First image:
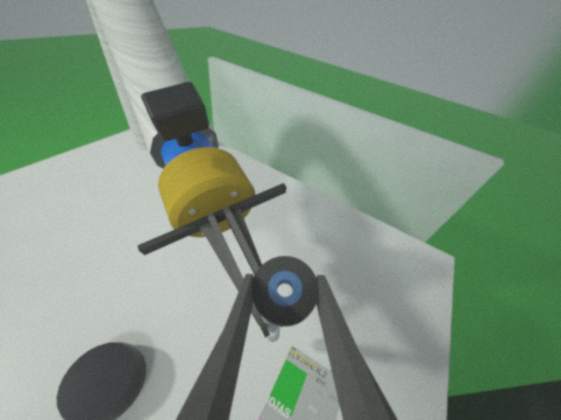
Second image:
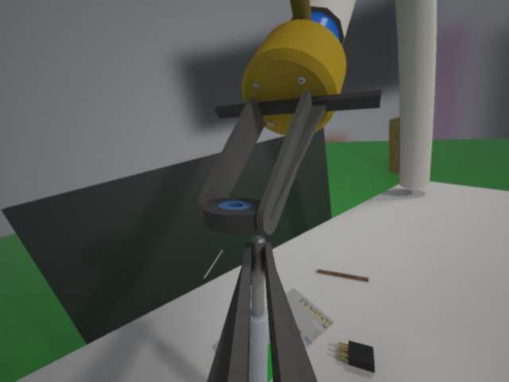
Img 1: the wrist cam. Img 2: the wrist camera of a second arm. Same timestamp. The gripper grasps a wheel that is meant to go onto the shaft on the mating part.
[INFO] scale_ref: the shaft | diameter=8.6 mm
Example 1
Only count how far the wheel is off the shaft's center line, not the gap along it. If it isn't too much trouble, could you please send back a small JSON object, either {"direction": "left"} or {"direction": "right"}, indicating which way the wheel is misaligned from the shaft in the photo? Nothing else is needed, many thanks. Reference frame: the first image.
{"direction": "right"}
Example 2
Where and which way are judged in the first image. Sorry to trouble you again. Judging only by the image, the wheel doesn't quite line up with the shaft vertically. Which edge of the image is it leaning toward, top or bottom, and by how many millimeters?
Top, 11.4 mm
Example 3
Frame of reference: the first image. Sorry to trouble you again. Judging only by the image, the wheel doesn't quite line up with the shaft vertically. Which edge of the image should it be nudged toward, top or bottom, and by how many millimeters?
Bottom, 11.4 mm
